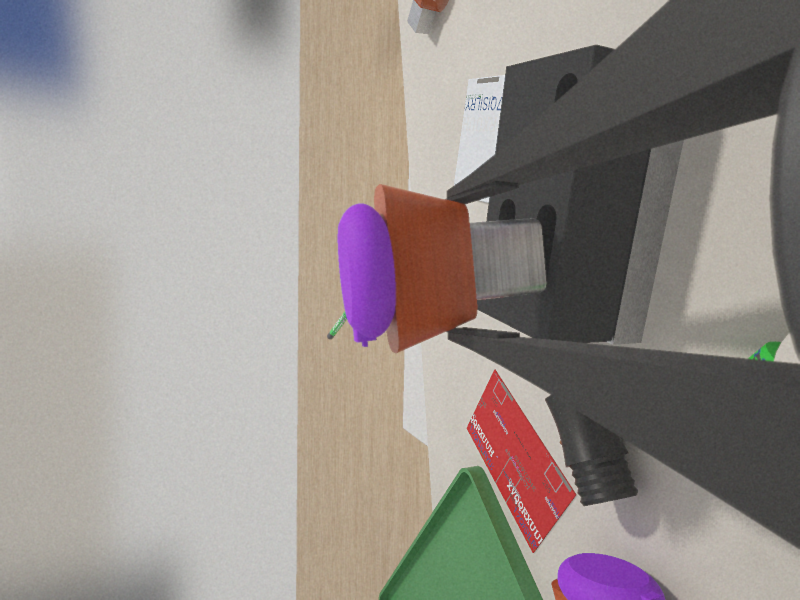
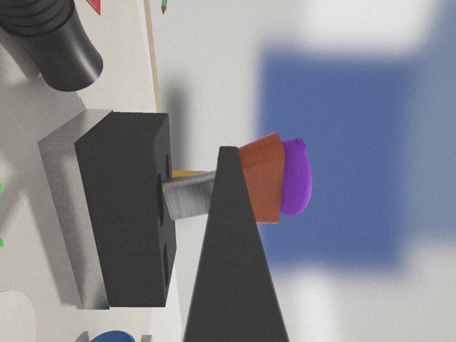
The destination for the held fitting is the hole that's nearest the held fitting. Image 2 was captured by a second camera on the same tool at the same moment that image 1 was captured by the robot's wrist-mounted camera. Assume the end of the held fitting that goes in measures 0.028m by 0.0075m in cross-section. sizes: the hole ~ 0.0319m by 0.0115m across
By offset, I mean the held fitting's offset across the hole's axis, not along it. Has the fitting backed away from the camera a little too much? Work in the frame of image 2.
No
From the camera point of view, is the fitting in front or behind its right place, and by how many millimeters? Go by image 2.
In front, 5 mm
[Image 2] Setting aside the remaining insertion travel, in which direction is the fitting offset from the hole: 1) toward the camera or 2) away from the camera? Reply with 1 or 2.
1
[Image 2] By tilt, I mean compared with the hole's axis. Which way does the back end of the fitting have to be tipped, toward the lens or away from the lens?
Toward the lens
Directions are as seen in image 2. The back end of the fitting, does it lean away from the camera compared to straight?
Yes
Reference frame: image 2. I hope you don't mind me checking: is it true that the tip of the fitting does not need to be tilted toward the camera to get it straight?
Yes
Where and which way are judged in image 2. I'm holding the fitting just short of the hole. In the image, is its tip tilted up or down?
Down
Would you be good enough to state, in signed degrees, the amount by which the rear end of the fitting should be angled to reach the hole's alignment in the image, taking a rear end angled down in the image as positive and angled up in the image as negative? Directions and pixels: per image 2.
+11°
